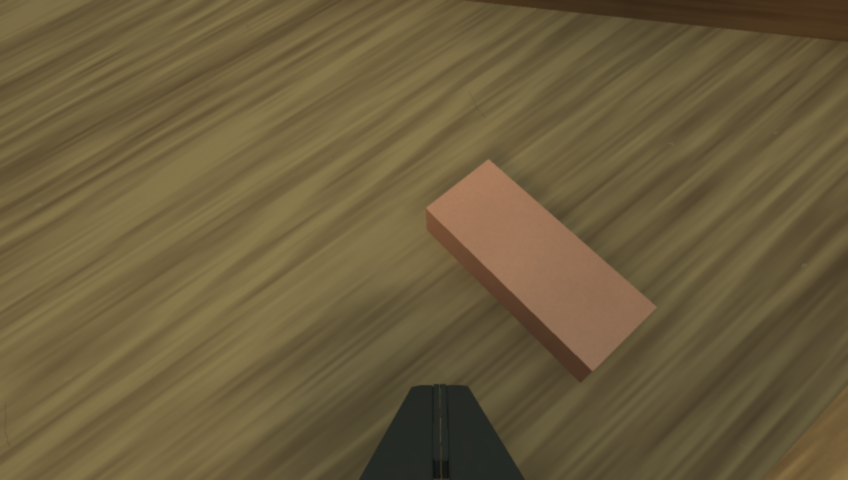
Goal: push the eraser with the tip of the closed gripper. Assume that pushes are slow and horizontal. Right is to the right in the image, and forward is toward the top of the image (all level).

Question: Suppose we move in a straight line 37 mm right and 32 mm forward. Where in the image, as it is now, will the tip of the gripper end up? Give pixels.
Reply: [579, 269]

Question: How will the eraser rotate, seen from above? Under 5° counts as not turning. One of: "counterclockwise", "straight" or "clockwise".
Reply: counterclockwise
